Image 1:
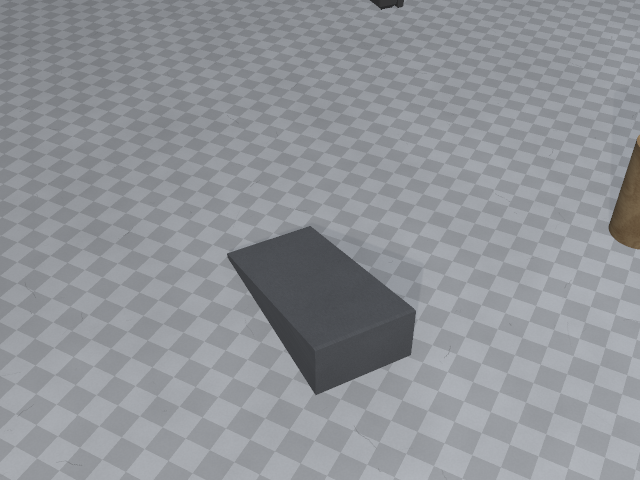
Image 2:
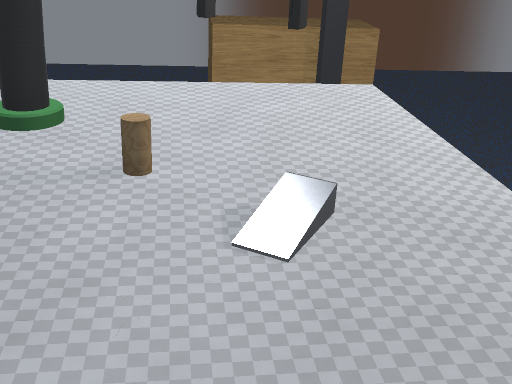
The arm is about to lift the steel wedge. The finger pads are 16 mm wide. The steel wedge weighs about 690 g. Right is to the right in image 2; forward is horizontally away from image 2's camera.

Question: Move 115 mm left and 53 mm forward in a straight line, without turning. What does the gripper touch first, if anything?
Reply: Nothing
